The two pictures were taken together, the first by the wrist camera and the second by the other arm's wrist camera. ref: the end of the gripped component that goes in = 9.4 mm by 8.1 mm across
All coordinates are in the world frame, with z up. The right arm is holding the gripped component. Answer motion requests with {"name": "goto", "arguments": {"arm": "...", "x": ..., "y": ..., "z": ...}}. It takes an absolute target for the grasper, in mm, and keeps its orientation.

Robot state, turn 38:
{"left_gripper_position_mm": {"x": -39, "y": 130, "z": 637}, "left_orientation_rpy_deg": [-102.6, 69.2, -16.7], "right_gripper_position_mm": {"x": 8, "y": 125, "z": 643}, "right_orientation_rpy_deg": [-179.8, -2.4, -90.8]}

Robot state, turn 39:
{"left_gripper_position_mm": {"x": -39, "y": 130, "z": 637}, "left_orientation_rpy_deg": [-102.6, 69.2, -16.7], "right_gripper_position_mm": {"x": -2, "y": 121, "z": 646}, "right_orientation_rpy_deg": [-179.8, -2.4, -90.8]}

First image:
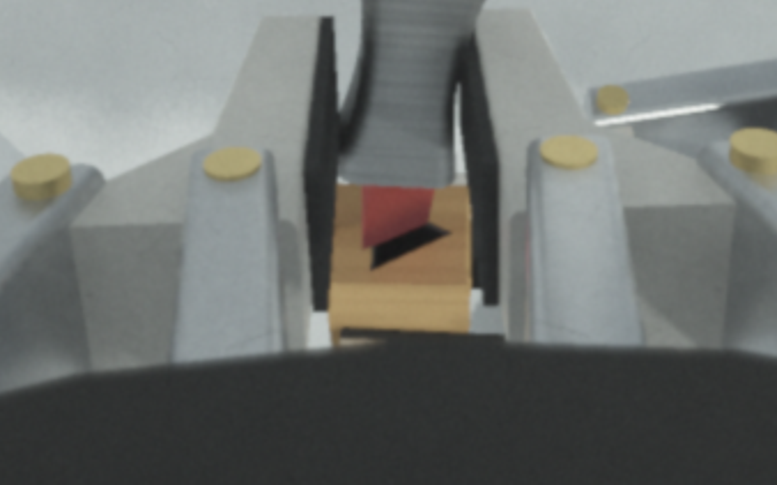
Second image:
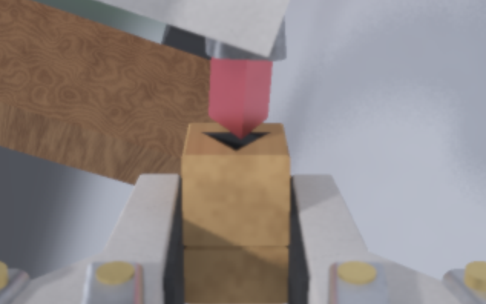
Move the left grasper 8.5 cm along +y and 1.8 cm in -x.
{"name": "goto", "arguments": {"arm": "left", "x": -57, "y": 215, "z": 637}}
